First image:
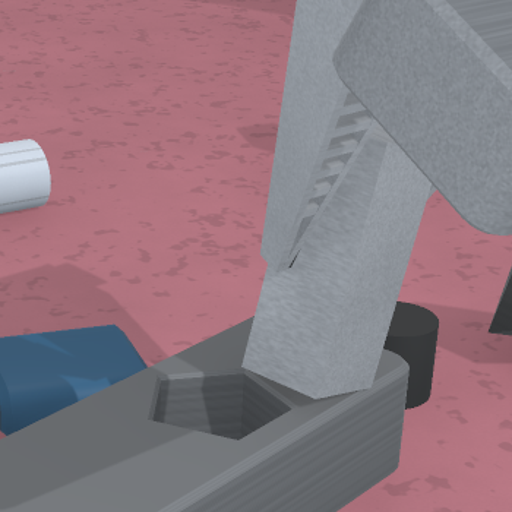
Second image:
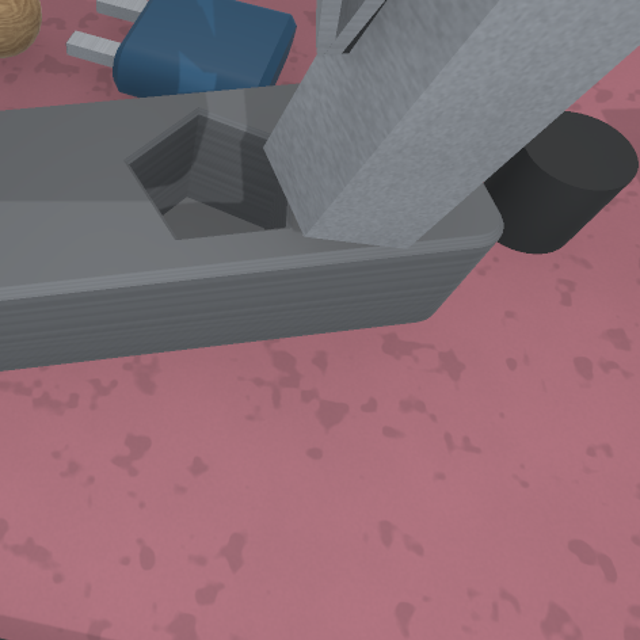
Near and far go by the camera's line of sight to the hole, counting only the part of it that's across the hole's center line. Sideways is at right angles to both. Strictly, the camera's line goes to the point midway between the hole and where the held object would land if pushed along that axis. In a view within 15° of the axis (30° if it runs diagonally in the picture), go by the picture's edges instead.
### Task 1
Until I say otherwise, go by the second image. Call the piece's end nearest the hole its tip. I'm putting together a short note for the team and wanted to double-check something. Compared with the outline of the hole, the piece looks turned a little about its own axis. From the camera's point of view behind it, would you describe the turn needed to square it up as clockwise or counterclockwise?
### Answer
Counterclockwise
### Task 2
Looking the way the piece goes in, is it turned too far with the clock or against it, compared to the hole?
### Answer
With it
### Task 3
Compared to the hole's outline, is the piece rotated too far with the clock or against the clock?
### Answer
with
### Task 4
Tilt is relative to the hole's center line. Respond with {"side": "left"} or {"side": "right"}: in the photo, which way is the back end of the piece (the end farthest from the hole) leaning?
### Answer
{"side": "right"}
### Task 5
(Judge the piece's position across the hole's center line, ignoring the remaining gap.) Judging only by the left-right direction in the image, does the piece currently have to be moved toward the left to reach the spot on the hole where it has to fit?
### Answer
Yes
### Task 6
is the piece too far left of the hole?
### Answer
no
